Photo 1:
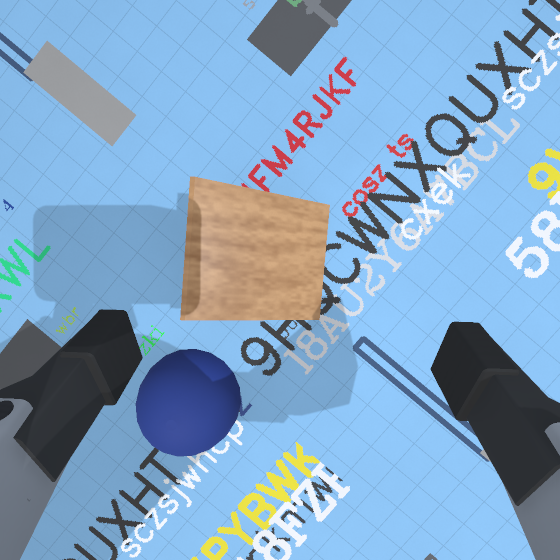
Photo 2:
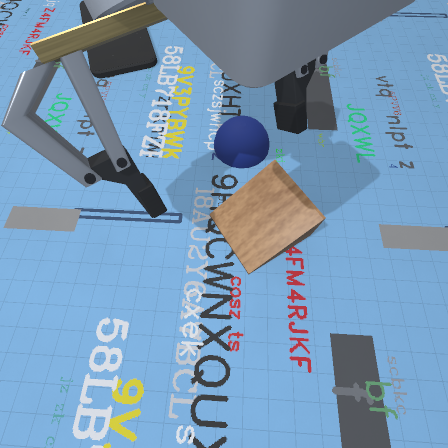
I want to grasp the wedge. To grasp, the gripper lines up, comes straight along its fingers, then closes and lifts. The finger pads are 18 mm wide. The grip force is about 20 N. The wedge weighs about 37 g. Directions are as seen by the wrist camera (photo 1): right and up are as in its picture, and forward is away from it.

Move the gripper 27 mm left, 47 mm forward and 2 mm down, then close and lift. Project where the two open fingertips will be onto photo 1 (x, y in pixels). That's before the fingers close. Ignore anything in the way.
[129, 320] and [326, 327]

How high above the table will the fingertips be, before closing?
11 mm

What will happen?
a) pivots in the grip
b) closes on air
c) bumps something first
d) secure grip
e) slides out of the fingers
e
